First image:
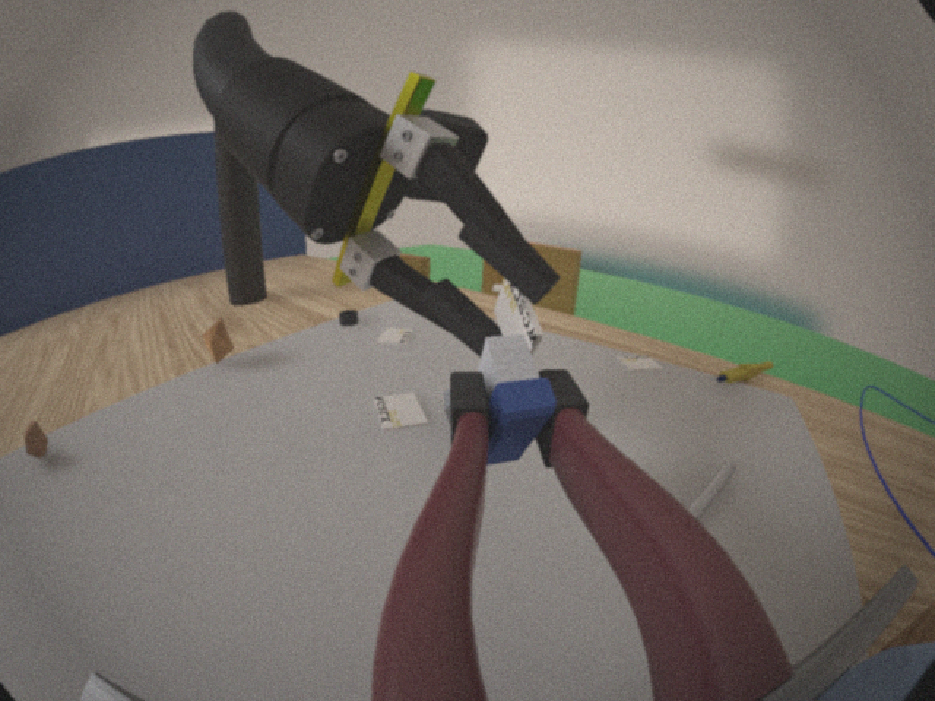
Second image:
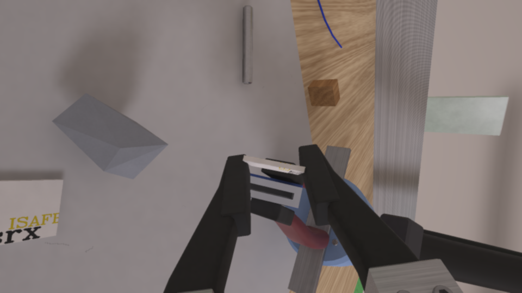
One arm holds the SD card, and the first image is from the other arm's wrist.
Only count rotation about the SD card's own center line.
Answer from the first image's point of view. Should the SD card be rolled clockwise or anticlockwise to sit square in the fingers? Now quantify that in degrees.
Clockwise, 19°
